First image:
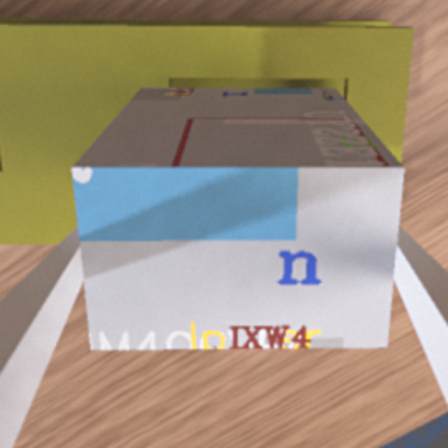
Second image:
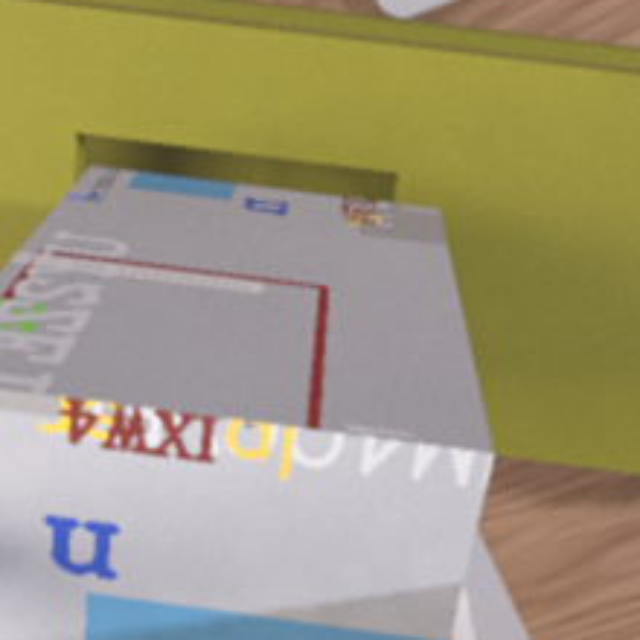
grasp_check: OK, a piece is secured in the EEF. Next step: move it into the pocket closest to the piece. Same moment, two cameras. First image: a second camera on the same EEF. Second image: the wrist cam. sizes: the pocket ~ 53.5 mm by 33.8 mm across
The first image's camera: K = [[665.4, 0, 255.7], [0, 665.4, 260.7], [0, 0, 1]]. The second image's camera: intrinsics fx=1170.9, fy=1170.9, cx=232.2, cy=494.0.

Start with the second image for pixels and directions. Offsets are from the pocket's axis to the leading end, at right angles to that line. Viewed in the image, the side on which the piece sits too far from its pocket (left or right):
Right
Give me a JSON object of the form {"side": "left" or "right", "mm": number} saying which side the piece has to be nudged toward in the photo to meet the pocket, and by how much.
{"side": "left", "mm": 5.9}
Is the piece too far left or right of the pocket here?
right
